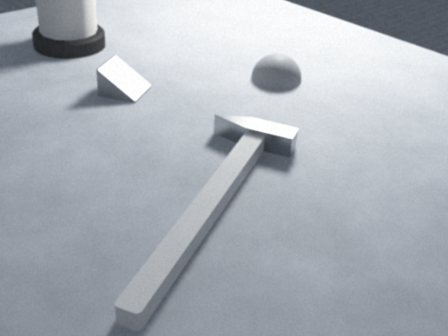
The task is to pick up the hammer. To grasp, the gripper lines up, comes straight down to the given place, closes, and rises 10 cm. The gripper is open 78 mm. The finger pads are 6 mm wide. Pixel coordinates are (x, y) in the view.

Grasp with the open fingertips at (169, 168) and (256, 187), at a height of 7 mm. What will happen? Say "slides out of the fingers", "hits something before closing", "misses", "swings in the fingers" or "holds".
swings in the fingers
